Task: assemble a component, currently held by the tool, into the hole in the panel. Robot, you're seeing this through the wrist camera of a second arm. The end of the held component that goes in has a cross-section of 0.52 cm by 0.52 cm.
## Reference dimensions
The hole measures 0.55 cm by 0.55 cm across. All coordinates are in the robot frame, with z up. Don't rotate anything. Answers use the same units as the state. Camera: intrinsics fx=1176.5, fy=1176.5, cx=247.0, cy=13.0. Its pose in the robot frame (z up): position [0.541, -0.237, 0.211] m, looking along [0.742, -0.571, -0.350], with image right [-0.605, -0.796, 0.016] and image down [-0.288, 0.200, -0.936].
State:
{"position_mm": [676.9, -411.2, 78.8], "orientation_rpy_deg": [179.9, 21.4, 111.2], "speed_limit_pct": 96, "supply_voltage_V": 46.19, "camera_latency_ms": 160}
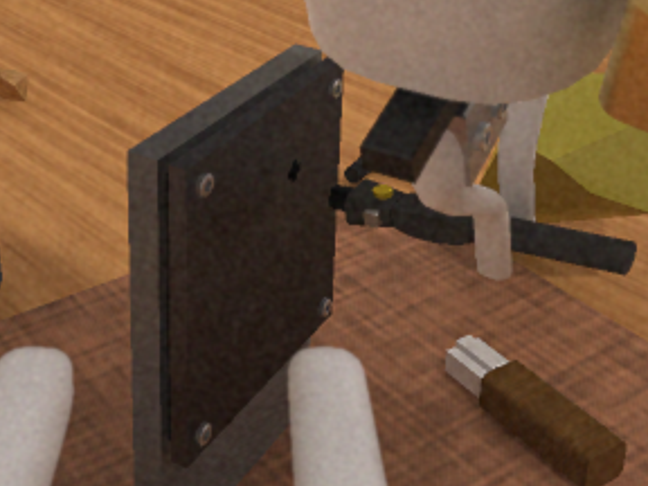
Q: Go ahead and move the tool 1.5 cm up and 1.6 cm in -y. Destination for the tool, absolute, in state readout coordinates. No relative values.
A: [676.9, -427.2, 93.8]
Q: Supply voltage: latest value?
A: 46.19 V
